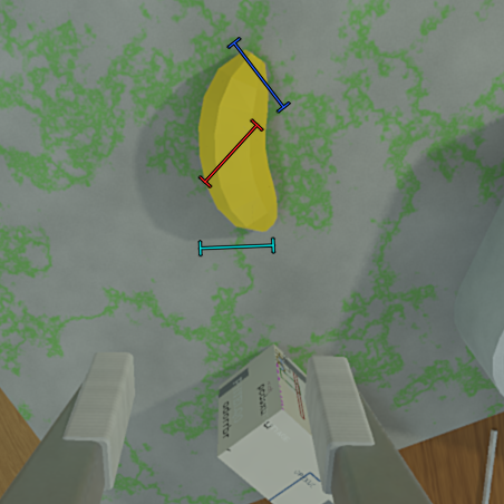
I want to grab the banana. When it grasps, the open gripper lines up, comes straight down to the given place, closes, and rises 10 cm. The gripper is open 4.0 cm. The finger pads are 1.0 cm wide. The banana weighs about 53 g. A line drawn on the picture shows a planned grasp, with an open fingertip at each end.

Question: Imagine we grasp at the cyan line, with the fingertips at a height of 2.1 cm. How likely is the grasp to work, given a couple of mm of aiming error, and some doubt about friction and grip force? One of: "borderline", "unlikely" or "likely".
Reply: unlikely
